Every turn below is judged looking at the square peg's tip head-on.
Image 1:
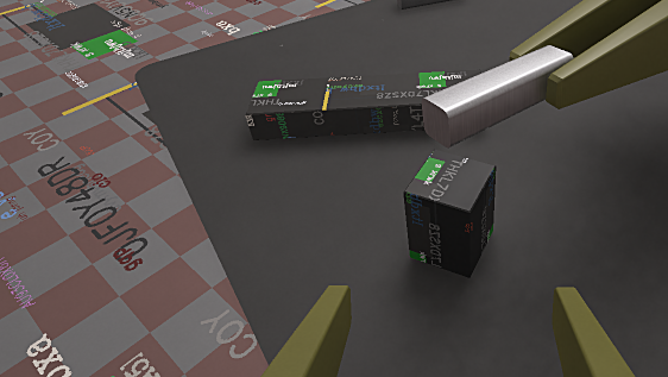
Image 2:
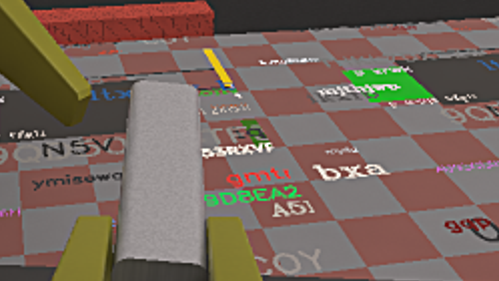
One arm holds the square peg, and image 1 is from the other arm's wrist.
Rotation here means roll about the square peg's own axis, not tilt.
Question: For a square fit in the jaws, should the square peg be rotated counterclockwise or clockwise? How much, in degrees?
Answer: clockwise, 5 degrees
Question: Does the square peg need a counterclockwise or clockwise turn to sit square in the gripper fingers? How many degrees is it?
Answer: clockwise, 5 degrees
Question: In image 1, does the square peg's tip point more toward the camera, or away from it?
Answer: toward
